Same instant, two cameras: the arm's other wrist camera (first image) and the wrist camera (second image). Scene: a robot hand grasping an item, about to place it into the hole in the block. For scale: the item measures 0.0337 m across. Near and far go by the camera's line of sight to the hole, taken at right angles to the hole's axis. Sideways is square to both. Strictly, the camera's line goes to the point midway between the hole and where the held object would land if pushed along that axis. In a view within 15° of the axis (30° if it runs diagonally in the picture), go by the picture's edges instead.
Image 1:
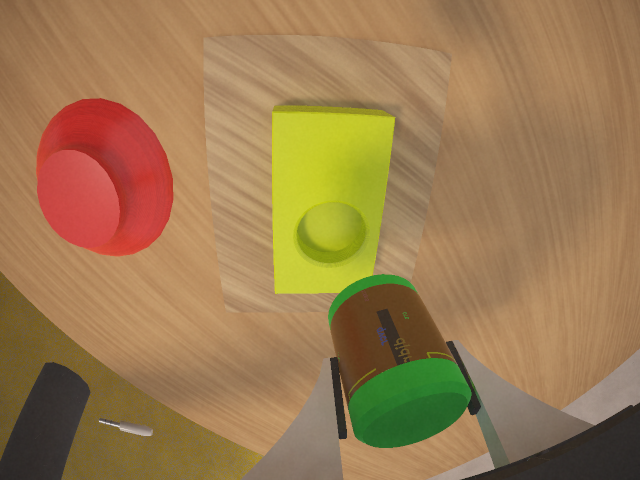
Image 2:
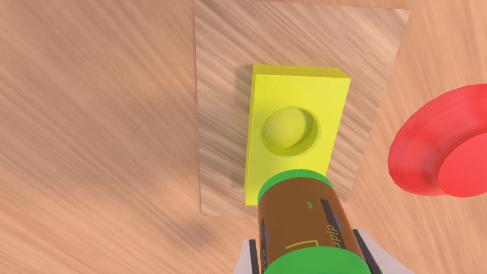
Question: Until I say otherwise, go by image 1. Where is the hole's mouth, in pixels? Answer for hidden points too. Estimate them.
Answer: [332, 236]
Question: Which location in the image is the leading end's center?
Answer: [373, 308]
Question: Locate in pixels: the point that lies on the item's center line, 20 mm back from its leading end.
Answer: [388, 349]
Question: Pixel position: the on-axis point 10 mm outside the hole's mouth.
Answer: [334, 246]
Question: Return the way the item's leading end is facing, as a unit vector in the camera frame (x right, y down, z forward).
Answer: [-0.14, -0.49, 0.86]
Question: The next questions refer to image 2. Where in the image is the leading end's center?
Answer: [295, 196]
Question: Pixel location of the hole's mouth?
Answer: [290, 134]
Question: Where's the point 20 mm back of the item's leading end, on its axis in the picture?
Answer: [303, 233]
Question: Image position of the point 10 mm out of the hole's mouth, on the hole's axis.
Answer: [293, 143]
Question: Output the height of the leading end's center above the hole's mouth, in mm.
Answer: 54.7
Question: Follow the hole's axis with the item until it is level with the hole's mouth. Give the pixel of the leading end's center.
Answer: [277, 135]
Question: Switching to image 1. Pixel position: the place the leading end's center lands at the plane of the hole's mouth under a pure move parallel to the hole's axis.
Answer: [348, 234]
